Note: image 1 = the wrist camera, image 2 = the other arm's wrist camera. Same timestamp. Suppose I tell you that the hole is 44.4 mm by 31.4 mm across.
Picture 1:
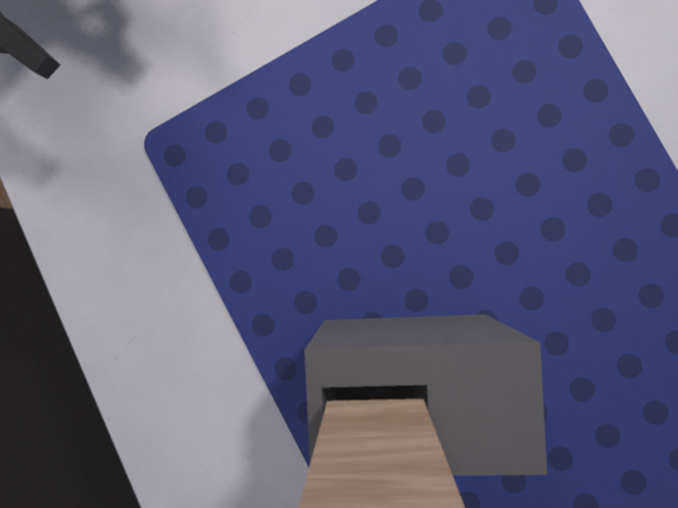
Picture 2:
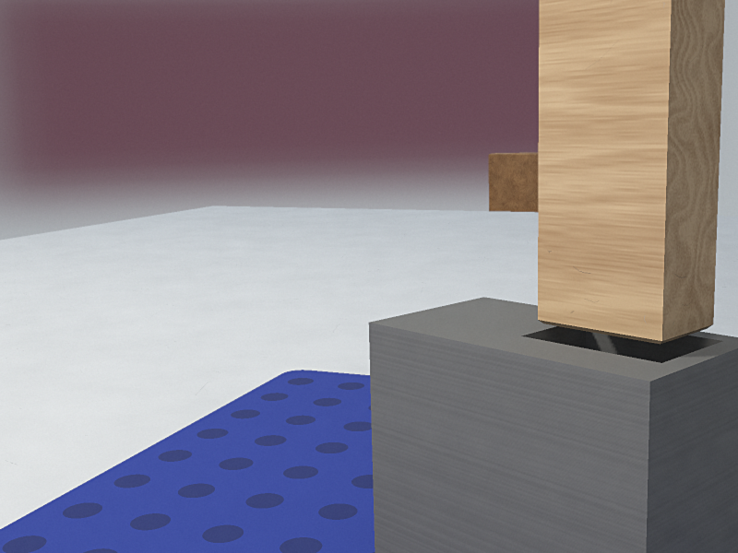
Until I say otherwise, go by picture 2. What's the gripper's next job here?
It's lined up and straight, so push it straight in.
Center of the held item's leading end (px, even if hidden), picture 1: [376, 430]
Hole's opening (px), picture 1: [375, 423]
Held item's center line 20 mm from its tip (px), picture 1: [377, 454]
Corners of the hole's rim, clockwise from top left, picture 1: [321, 387], [427, 384], [431, 460], [325, 461]
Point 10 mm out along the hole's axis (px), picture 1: [376, 433]
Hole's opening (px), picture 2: [620, 338]
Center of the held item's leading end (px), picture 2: [623, 326]
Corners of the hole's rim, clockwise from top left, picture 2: [520, 336], [585, 318], [723, 341], [661, 363]
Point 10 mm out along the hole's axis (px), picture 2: [620, 303]
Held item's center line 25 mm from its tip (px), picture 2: [625, 237]
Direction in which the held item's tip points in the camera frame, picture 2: [0.02, 0.99, 0.16]
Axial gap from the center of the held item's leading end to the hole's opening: 3.2 mm
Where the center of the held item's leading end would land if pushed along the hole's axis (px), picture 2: [623, 337]
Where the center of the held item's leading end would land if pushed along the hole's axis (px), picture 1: [376, 427]
